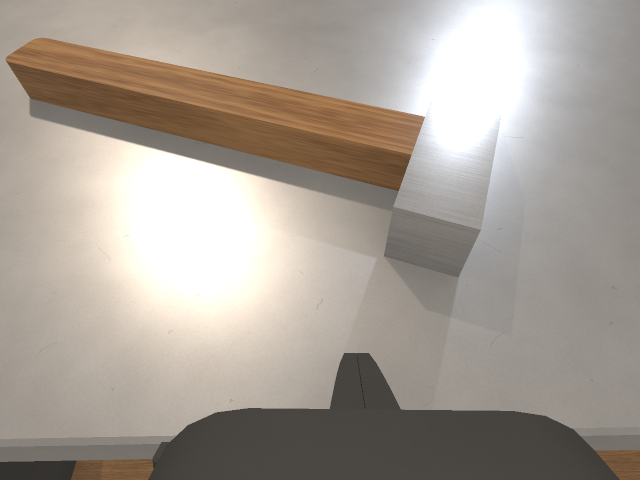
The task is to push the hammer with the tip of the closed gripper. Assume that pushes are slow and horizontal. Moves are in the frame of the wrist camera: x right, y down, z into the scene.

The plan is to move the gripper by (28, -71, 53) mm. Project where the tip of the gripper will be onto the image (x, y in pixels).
(406, 181)

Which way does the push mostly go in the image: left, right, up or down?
up

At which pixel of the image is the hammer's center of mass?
(417, 155)

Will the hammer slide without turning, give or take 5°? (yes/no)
yes

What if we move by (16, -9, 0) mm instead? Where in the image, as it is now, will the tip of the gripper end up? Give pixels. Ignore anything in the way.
(401, 338)

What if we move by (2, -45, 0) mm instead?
(361, 233)
